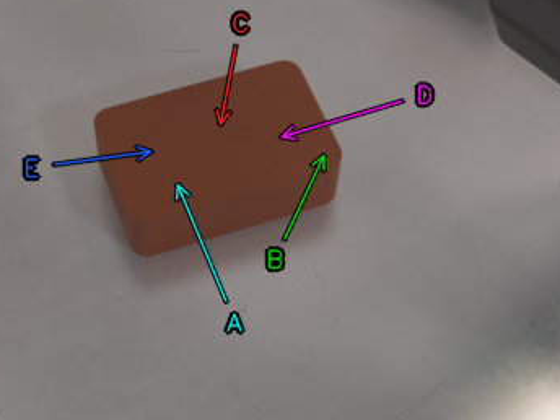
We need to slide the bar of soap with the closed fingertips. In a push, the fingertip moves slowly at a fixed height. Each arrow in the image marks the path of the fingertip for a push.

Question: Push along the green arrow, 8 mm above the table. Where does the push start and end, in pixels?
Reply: From [284, 239] to [323, 156]

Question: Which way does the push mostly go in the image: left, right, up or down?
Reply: up

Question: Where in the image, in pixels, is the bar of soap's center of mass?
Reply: [216, 156]

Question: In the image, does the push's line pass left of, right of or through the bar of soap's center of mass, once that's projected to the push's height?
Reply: Right of it

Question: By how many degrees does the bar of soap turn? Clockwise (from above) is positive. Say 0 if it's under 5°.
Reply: -23
